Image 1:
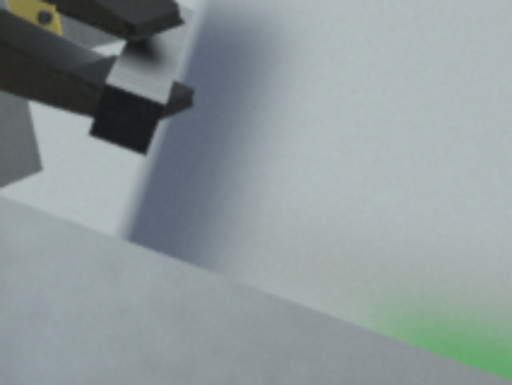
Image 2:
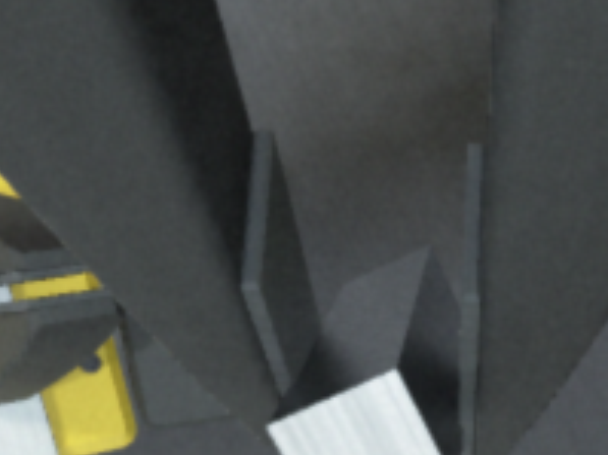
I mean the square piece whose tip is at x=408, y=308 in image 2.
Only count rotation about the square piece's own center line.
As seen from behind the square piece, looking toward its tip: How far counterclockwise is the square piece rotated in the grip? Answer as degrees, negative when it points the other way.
26.9
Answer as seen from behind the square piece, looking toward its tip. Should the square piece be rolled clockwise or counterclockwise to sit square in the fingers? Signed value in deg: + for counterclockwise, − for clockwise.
-26.9
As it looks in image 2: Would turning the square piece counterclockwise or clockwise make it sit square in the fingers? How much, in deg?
Clockwise, 26.9 degrees
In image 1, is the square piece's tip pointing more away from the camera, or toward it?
Toward
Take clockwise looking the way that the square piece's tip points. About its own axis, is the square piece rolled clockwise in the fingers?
No
